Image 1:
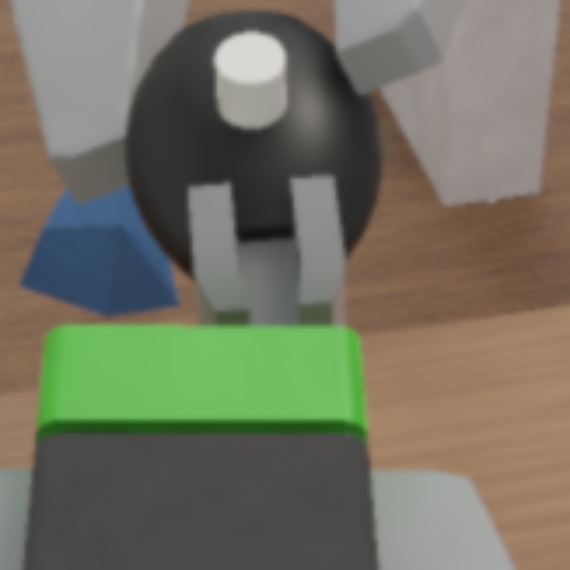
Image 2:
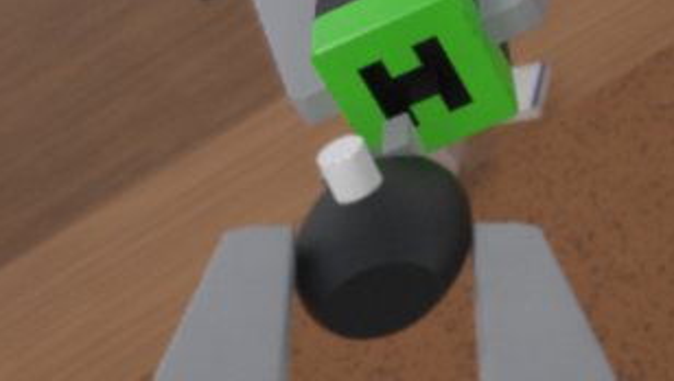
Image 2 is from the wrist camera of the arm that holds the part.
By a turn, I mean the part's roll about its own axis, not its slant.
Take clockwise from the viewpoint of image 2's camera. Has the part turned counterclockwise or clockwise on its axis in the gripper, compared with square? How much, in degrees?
Counterclockwise, 24°

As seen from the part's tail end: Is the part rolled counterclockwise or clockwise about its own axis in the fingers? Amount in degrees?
Counterclockwise, 24°

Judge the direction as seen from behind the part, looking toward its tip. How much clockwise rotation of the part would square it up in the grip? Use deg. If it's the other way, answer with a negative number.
24
